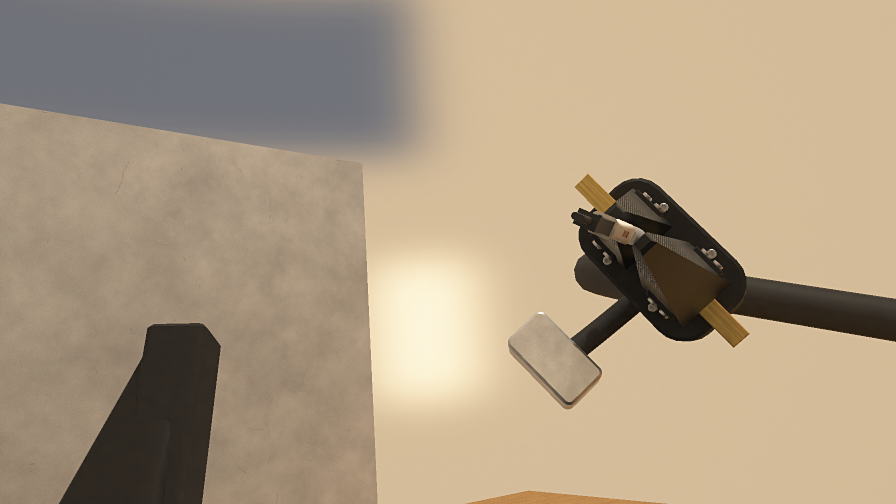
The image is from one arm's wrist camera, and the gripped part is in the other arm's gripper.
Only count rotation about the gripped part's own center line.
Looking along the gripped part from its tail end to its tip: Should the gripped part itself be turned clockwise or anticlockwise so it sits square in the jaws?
Anticlockwise

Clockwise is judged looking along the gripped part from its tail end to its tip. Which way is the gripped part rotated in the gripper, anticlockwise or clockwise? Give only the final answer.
Clockwise
